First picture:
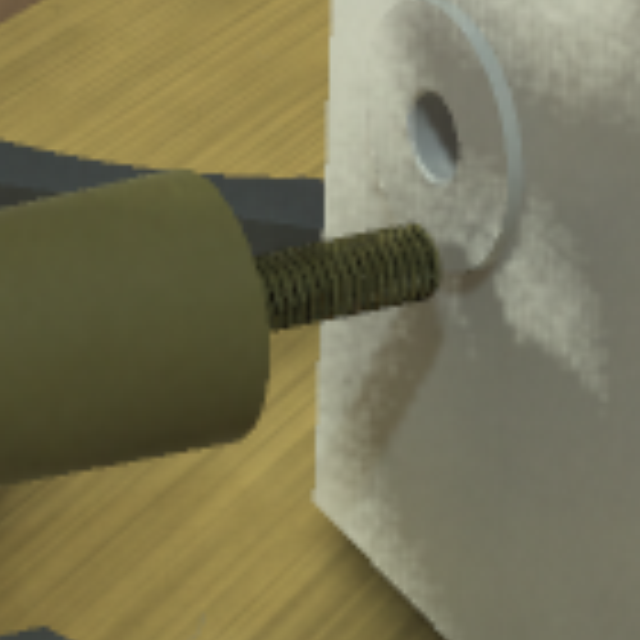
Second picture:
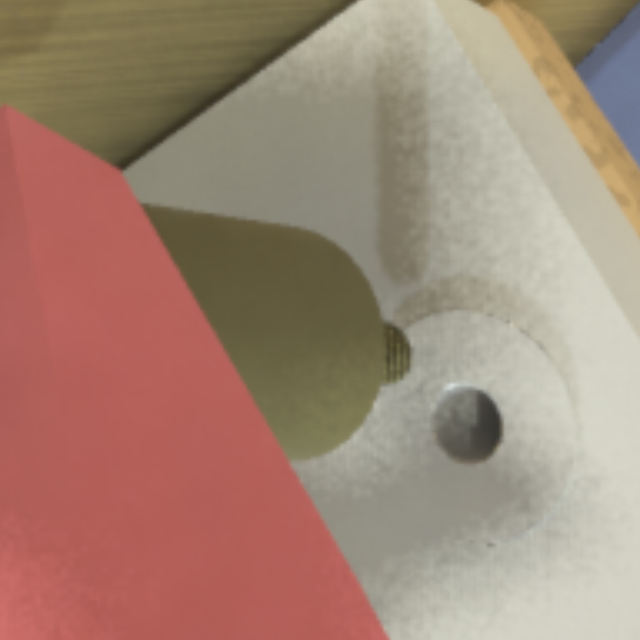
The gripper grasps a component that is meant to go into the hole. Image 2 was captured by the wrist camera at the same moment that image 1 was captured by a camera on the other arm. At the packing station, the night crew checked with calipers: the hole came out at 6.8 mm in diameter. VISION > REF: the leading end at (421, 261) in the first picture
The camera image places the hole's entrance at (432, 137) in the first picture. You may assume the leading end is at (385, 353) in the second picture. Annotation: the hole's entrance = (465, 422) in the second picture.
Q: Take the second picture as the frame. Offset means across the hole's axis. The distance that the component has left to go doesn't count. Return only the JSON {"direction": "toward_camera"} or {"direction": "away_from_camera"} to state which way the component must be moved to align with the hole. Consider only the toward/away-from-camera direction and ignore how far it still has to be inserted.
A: {"direction": "toward_camera"}

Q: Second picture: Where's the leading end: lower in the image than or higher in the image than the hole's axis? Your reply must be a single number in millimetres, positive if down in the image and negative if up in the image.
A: -4.8
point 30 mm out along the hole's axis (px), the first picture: (65, 219)
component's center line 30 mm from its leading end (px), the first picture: (58, 337)
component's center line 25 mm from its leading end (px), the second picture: (243, 334)
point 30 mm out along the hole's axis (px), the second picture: (292, 391)
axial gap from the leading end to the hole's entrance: 2.5 mm
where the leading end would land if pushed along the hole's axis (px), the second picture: (398, 356)
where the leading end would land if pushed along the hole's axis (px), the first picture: (449, 254)

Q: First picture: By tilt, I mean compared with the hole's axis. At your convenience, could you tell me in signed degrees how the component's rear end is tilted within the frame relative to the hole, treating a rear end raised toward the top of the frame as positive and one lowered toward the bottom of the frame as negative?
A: +2°
